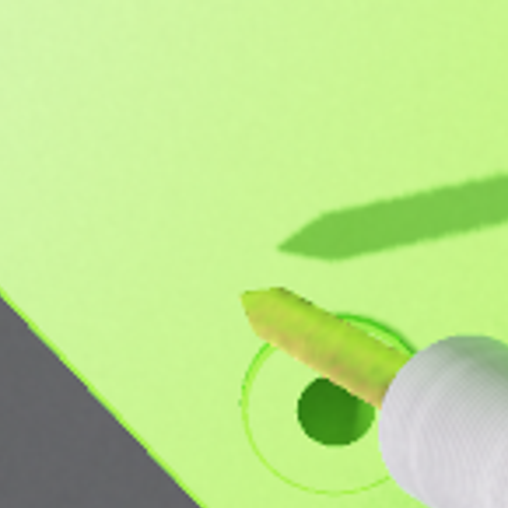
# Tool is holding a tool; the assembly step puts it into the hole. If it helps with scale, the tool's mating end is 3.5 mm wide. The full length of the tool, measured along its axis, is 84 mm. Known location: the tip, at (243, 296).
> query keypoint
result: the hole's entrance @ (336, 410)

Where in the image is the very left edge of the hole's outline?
(296, 413)

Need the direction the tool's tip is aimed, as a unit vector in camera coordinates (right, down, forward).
[-0.55, -0.25, 0.80]

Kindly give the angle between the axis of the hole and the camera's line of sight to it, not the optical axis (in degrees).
19°

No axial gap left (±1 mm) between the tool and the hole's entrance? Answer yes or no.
no

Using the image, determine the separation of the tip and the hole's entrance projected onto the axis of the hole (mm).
6.3 mm

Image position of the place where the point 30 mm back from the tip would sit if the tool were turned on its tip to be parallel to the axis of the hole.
(247, 450)

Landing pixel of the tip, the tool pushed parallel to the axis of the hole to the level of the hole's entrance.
(242, 269)

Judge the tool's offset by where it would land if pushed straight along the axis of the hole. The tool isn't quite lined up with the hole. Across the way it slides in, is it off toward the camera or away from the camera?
toward

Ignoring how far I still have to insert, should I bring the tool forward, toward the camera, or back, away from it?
I should bring it back.

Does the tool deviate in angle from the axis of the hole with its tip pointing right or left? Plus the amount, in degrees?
left, 22°

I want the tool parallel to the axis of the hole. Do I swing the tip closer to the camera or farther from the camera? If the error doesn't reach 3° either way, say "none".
none

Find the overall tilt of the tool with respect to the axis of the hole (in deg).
22°
